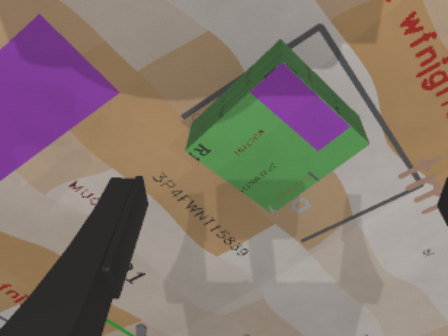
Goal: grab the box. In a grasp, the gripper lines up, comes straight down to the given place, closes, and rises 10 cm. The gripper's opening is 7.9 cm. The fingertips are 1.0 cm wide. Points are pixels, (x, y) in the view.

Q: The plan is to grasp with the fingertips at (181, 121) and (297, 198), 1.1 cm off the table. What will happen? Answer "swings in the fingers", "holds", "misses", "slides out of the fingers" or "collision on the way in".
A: holds
